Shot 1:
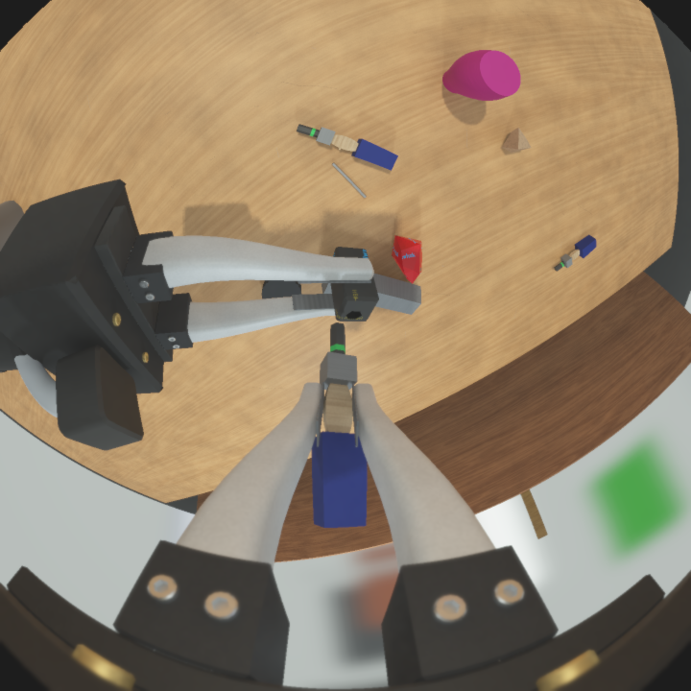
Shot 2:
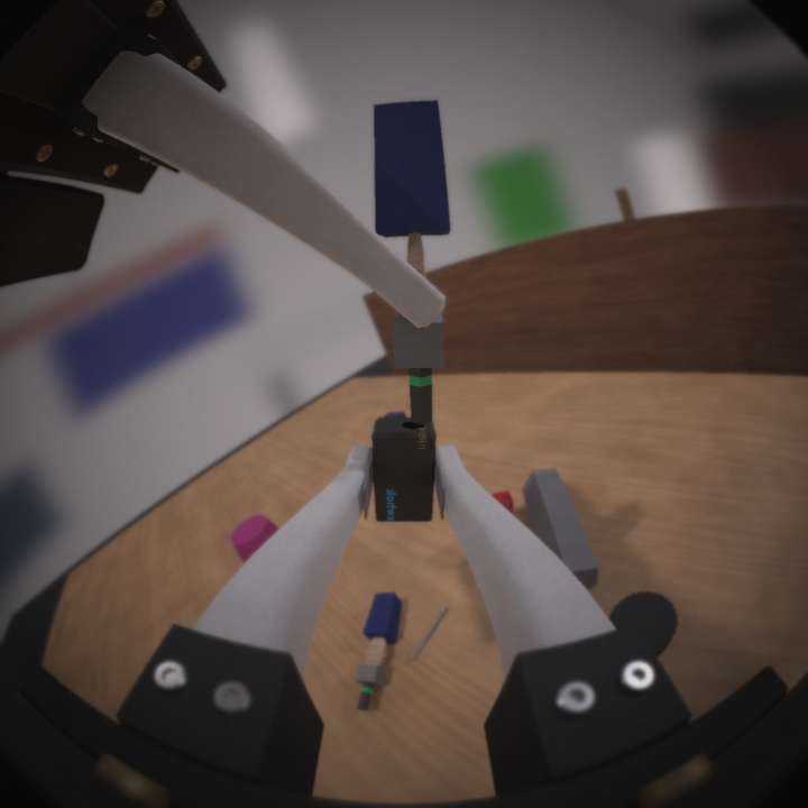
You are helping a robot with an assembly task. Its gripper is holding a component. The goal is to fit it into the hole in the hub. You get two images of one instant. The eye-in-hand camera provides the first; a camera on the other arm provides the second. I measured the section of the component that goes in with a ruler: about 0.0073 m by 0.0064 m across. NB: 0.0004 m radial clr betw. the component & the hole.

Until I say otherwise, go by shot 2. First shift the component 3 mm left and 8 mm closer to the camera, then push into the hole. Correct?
Not yet. That move goes the wrong way. Tilt the component's rear end 2 deg right and 8 deg farther from the camera, pivoting on its tip. Turn it 6 deg counterclockwise, as seen from its rear end. Move the component 3 mm left and 8 mm farther from the camera. Then push it straight in.
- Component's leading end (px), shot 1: [337, 326]
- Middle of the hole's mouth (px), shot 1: [353, 315]
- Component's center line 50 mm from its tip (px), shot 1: [338, 431]
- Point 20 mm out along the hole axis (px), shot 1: [360, 352]
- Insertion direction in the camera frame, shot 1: [-0.14, -0.89, 0.44]
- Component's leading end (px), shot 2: [422, 419]
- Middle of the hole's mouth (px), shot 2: [413, 424]
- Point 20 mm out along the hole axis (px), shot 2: [413, 364]
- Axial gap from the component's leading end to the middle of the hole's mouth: 5 mm
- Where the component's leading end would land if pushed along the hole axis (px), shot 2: [421, 434]
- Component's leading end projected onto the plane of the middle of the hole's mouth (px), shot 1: [336, 317]
